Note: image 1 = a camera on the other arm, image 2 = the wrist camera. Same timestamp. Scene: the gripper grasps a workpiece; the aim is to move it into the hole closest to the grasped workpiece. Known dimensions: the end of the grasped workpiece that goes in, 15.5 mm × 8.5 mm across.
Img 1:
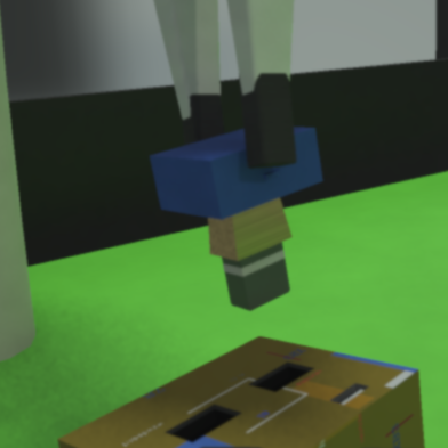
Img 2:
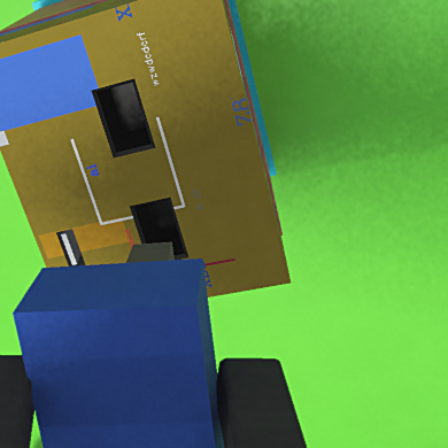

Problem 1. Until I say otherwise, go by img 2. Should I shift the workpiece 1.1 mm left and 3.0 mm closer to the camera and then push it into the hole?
No. That move goes the wrong way. Tilt the workpiece's rear end 3 deg right and 4 deg farther from the camera, pivoting on its leading end. Turn it 8 deg counterclockwise, as seen from its rear end. Move the workpiece 1.1 mm left and 3.0 mm farther from the camera. Then guide it straight in.
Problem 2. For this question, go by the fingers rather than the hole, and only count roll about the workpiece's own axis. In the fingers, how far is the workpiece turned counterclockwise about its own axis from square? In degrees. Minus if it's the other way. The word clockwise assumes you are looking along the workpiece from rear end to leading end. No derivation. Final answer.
10
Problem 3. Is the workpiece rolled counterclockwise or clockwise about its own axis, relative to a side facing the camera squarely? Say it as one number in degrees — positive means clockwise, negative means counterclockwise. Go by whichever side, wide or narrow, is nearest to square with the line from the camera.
-21
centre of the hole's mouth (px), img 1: (281, 376)
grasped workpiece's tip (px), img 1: (261, 298)
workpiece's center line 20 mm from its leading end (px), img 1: (249, 232)
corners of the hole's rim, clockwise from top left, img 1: (252, 384), (287, 363), (310, 368), (275, 390)
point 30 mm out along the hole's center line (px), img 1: (269, 279)
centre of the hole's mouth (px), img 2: (159, 232)
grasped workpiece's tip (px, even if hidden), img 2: (157, 274)
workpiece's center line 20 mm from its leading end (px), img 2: (144, 322)
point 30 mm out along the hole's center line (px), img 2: (148, 298)
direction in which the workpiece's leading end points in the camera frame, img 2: [0.20, -0.31, 0.93]
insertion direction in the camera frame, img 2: [0.16, -0.38, 0.91]
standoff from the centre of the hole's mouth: 24.6 mm
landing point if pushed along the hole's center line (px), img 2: (165, 222)
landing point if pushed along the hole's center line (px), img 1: (271, 377)
